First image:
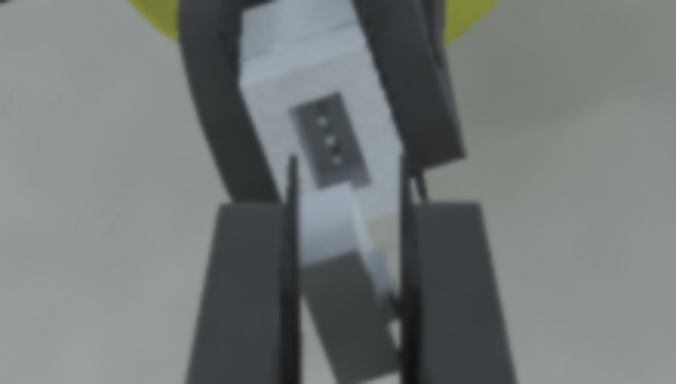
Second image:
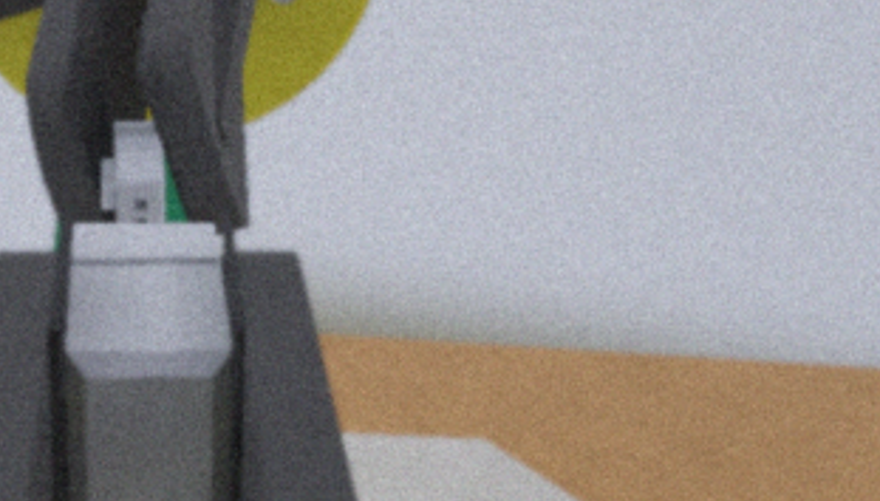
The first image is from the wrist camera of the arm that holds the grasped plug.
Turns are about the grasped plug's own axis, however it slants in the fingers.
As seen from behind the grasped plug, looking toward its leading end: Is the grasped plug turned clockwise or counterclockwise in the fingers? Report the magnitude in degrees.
Counterclockwise, 18°
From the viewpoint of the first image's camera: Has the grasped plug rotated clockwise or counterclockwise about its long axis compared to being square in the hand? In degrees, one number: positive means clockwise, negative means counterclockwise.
-18
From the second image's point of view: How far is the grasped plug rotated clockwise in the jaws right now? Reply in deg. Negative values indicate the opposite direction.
18
